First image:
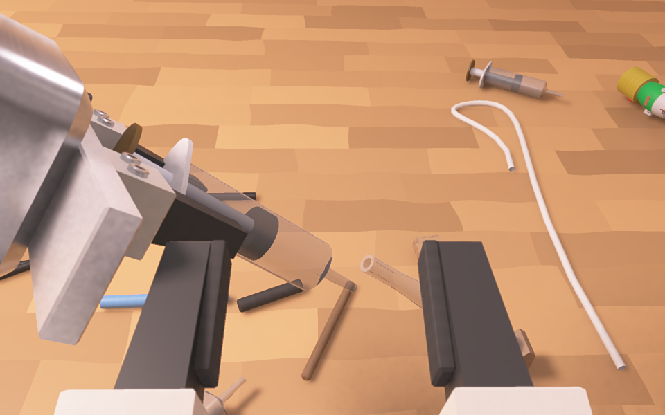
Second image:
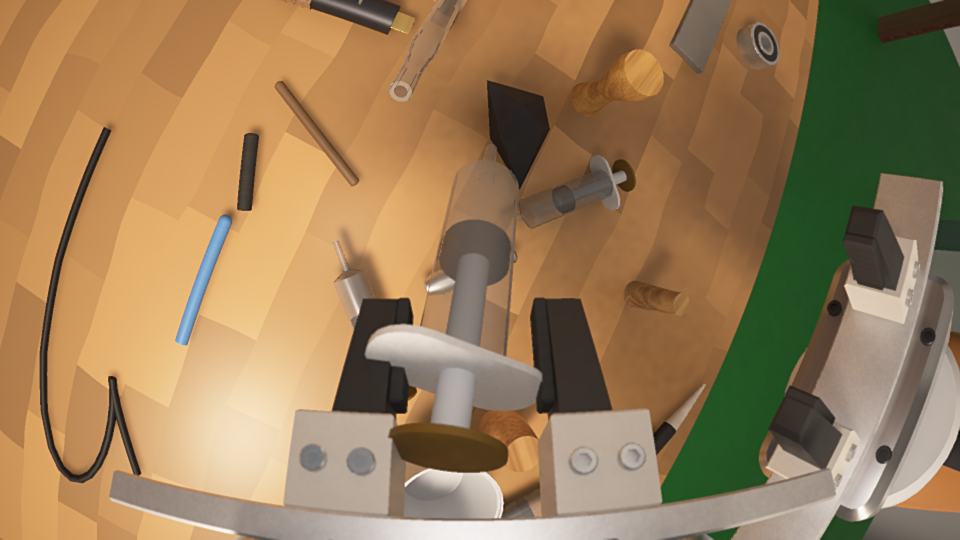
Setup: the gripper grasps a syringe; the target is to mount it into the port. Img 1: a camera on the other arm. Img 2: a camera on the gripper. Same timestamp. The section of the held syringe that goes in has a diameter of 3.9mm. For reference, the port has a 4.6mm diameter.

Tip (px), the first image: (354, 287)
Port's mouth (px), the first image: (366, 263)
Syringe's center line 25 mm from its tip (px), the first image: (299, 257)
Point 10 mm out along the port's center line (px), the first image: (349, 253)
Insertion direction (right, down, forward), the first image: [0.72, 0.45, 0.53]
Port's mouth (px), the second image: (400, 91)
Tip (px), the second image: (491, 148)
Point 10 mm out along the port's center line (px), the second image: (393, 105)
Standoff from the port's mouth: 23.6 mm
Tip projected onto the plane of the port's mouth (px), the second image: (496, 109)
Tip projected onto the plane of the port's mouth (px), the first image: (399, 311)

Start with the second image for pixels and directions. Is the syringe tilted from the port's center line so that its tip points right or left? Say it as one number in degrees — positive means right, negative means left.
1

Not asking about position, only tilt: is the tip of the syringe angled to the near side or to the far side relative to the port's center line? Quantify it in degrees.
0°

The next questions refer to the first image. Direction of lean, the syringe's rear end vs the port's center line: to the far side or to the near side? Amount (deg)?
0°
